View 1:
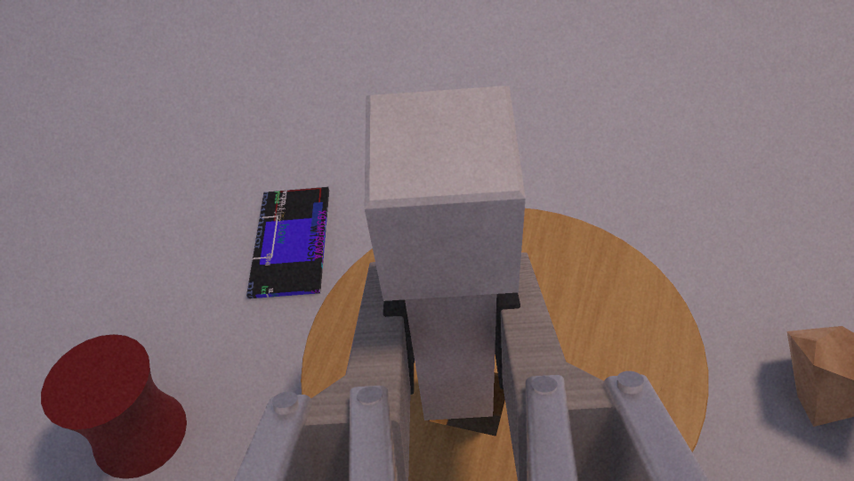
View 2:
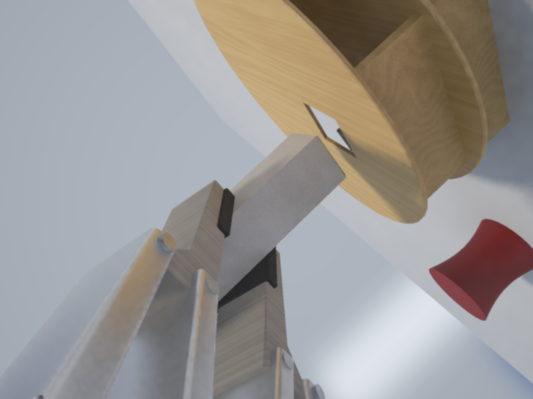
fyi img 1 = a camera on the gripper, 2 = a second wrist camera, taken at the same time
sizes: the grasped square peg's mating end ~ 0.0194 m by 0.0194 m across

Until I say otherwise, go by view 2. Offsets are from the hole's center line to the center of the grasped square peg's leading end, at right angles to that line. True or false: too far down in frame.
True
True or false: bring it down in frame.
False
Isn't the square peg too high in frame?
No
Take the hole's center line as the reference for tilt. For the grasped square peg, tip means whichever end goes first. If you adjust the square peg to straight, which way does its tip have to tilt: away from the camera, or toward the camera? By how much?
Toward the camera, 6 degrees
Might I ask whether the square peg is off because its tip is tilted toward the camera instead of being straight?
No
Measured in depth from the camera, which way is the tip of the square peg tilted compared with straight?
Away from the camera
